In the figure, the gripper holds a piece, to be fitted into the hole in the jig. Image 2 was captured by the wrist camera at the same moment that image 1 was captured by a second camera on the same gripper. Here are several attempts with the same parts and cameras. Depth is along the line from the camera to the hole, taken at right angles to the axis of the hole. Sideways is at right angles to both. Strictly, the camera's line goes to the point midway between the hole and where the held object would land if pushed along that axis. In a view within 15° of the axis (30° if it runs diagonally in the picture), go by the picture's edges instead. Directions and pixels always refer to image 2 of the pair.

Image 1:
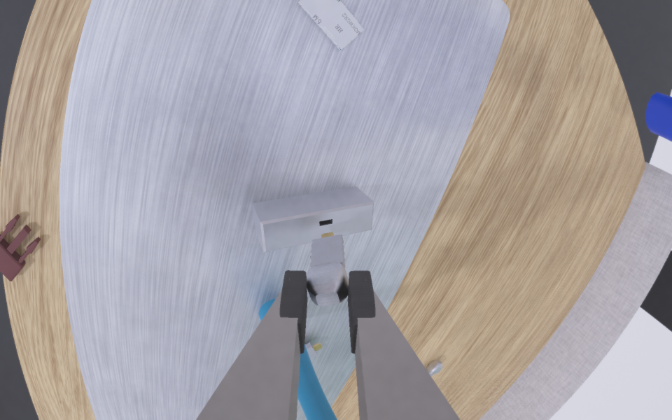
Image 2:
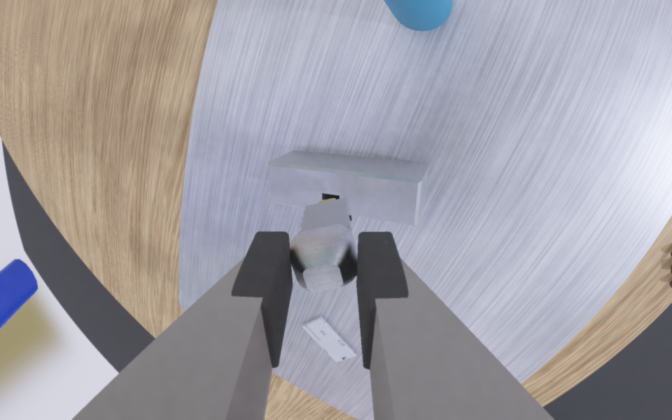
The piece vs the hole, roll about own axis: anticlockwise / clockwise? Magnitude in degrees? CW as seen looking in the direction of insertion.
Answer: 13 deg anticlockwise

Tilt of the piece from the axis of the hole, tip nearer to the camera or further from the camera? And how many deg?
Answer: 16 deg further

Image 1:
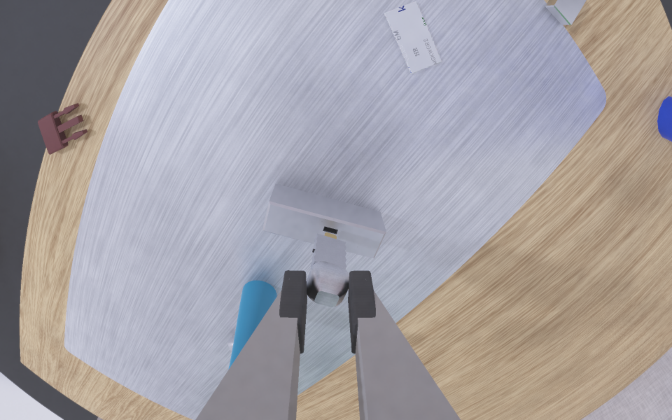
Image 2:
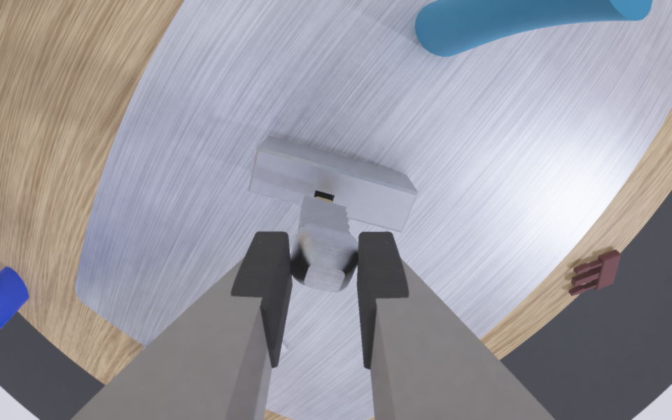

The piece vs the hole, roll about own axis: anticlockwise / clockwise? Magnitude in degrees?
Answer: 2 deg clockwise

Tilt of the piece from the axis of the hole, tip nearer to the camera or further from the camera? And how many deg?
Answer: 0 deg

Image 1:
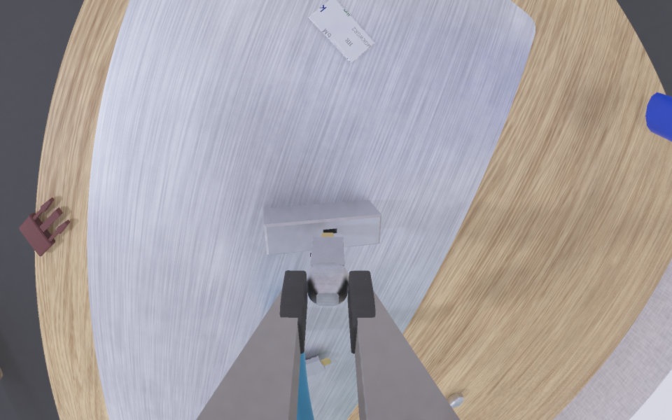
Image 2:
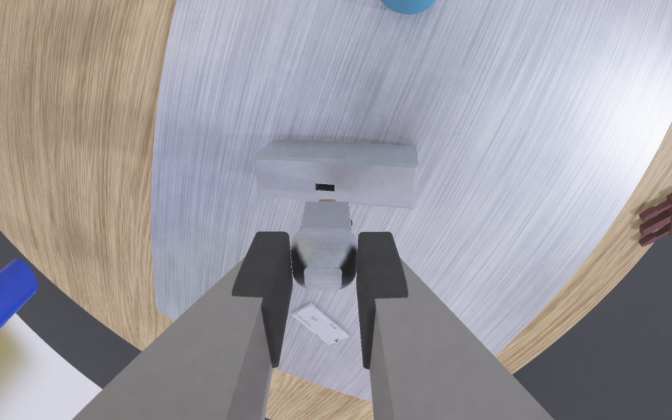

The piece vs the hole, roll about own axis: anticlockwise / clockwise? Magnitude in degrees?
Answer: 0 deg

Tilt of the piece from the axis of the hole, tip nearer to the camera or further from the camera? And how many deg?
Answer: 9 deg further

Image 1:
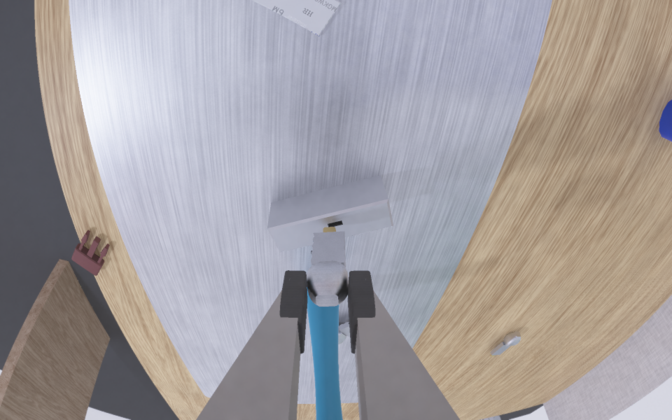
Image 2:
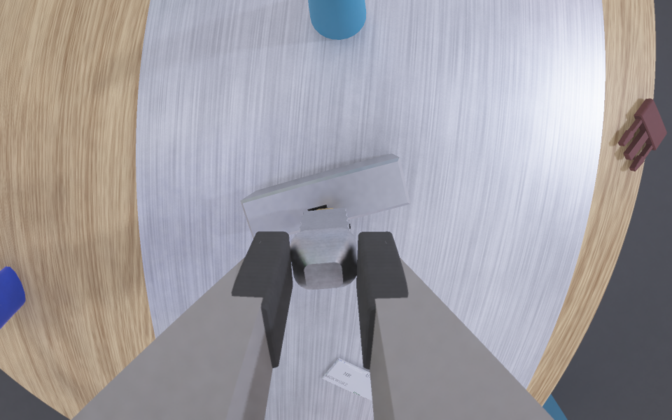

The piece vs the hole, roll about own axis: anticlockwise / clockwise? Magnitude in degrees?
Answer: 10 deg clockwise

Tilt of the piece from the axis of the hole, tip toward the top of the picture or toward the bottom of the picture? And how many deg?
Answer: 5 deg up

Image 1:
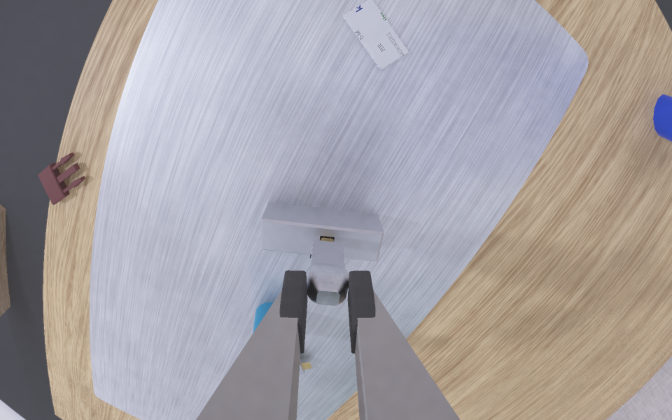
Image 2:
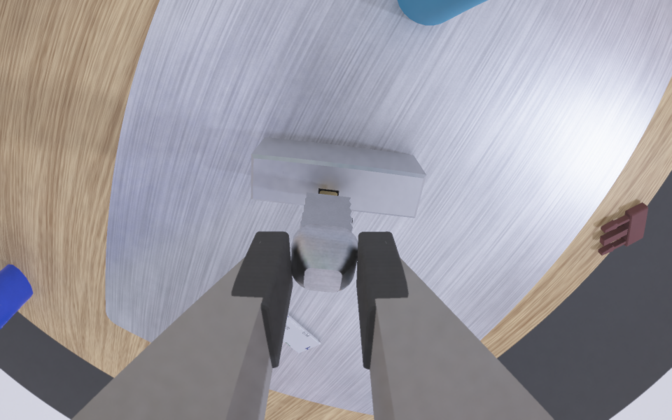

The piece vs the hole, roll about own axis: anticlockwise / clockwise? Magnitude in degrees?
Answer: 0 deg

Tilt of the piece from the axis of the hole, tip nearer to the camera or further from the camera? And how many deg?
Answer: 0 deg
